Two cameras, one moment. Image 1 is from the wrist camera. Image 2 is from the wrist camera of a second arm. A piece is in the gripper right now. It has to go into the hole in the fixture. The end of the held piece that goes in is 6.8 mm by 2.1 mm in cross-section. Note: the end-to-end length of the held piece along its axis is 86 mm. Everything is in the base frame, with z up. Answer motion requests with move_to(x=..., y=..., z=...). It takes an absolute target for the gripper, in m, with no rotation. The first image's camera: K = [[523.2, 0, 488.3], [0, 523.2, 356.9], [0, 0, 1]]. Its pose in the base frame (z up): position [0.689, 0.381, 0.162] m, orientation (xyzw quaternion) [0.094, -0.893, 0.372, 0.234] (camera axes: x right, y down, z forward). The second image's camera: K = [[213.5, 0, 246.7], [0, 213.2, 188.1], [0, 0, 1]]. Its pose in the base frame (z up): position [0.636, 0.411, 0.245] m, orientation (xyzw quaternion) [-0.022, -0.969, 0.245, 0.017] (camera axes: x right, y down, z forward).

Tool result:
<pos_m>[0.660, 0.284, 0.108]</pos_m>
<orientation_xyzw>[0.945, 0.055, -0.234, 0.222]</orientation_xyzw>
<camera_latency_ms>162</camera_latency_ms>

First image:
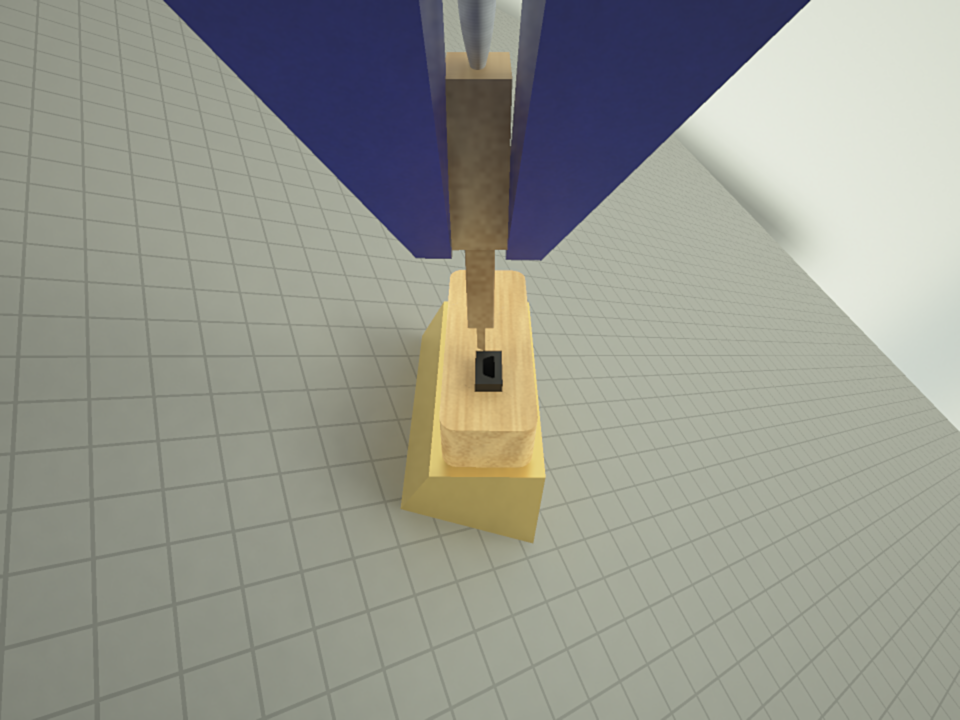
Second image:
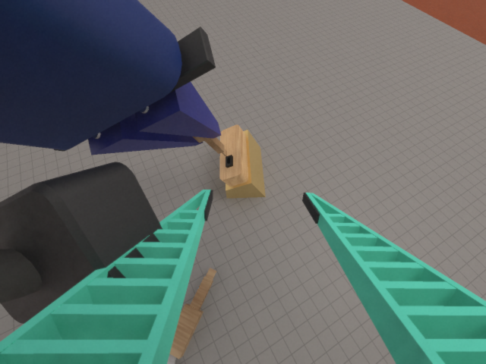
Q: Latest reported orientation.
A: [0.945, 0.055, -0.234, 0.222]
